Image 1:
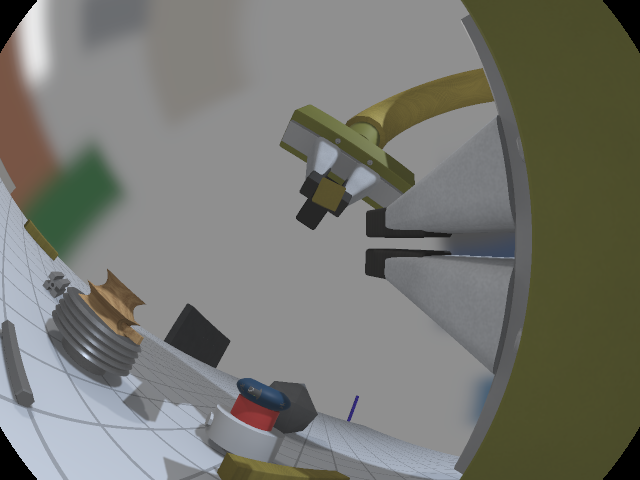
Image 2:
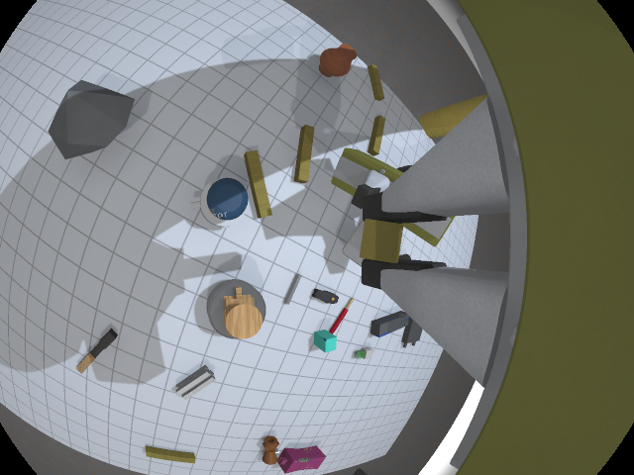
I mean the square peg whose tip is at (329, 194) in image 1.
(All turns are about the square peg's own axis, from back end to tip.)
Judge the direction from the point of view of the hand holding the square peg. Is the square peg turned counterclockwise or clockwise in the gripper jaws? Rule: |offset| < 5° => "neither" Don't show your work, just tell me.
Clockwise
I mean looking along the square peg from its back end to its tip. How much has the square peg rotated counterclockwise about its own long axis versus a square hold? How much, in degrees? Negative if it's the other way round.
-7.7
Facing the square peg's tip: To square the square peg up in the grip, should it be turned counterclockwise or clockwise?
Clockwise
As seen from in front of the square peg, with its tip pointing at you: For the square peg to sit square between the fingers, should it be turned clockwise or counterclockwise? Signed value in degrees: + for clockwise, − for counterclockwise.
+7.7
